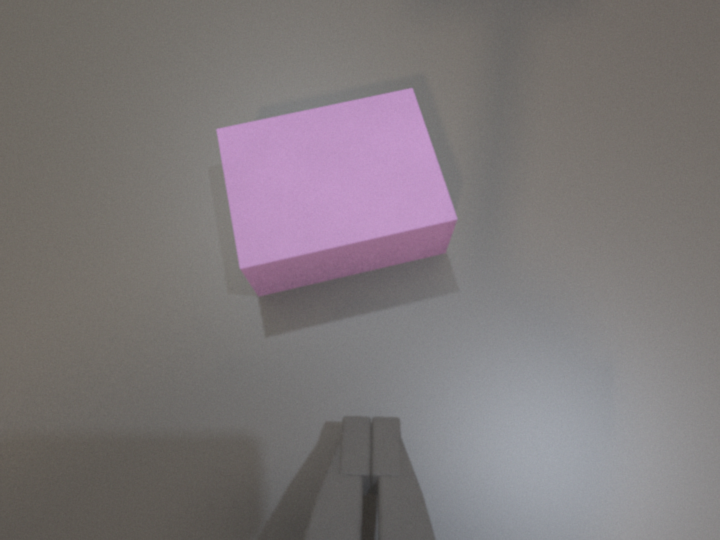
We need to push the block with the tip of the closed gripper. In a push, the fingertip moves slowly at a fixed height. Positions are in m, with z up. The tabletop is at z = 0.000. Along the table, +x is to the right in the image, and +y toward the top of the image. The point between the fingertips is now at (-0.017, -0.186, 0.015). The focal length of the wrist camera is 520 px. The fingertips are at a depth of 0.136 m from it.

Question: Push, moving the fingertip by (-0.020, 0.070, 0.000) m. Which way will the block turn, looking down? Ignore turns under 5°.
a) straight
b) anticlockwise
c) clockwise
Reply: c

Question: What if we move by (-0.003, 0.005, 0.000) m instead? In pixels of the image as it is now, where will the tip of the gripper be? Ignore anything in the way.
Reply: (361, 408)
